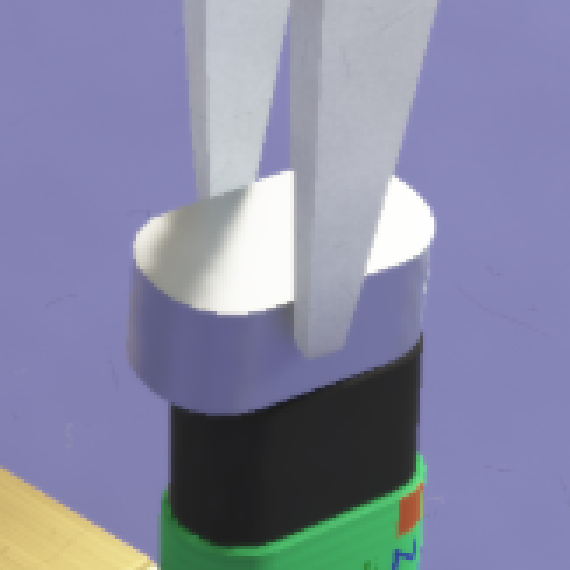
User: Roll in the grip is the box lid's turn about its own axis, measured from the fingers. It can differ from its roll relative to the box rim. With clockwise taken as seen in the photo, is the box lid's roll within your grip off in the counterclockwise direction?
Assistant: Yes
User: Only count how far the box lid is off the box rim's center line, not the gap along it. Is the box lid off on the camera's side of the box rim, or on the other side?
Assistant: the camera's side
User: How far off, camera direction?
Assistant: 10.7 mm too close to the camera.
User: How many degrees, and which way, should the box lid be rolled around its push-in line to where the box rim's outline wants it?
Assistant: 3° counterclockwise.
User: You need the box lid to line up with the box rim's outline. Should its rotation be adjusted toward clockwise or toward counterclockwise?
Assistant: It should be adjusted toward counterclockwise.
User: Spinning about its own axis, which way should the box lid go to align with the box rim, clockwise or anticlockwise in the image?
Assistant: It should go anticlockwise.
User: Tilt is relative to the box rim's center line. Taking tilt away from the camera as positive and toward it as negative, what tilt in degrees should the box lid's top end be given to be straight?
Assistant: +3°
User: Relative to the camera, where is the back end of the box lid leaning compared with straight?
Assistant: Toward the camera
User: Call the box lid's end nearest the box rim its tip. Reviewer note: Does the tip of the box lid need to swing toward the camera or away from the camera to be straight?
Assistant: The tip needs to swing 3° toward the camera.
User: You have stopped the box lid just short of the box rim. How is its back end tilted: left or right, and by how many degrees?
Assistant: Right, 3°
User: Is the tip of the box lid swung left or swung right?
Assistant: It's swung left.
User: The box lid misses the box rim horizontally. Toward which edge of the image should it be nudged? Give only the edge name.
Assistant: right
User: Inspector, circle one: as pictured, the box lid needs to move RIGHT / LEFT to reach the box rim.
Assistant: Right
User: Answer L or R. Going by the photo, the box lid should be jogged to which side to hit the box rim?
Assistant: R
